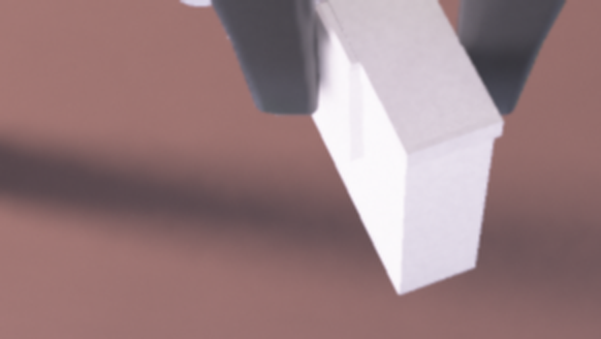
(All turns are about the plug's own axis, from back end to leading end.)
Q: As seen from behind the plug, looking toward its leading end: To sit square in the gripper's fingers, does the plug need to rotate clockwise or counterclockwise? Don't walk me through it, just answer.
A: clockwise
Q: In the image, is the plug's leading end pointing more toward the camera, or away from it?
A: away
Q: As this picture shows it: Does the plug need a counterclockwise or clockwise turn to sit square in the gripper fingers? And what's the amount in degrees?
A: clockwise, 24°
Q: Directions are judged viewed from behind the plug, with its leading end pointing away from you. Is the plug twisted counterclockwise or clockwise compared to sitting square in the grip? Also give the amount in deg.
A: counterclockwise, 24°
